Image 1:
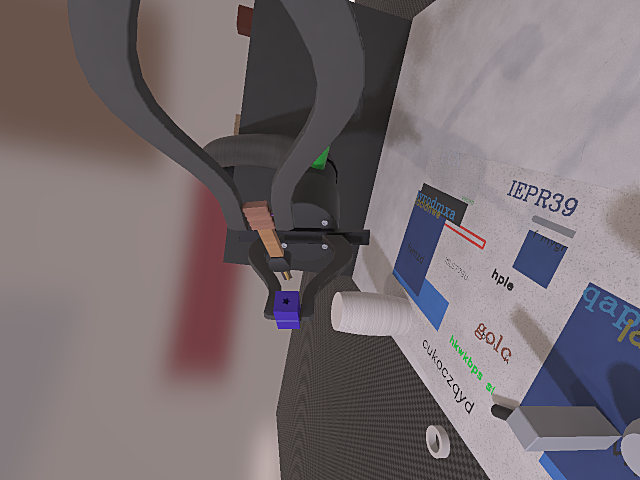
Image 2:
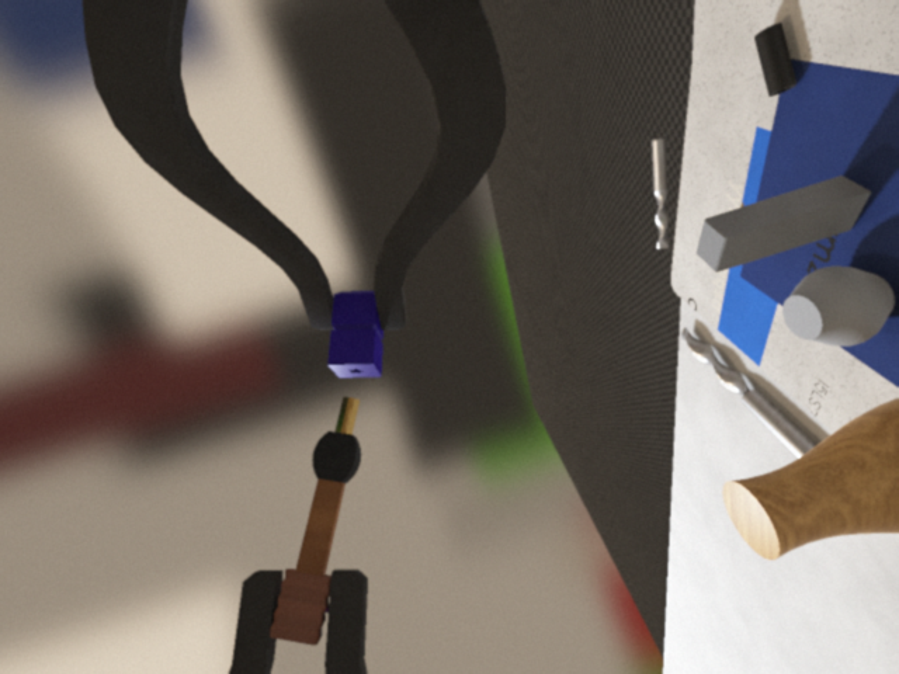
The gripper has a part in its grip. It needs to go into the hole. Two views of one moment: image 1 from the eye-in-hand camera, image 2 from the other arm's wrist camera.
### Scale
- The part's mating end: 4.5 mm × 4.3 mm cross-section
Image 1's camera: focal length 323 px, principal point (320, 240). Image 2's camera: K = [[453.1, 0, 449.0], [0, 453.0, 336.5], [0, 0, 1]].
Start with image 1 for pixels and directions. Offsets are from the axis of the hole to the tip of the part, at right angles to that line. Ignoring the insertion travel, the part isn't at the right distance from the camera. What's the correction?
Bring it closer to the camera.

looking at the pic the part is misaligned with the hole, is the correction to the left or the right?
to the left

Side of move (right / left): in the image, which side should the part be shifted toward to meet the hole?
Left

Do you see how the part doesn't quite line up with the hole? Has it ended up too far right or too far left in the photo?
It's ended up too far right.

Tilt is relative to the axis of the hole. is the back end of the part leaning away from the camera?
yes

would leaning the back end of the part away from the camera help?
no

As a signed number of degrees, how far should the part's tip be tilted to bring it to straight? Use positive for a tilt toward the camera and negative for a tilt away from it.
-3°

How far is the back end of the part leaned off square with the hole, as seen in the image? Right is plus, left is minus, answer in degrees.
-9°

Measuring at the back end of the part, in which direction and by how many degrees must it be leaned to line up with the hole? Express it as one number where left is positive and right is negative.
-9°
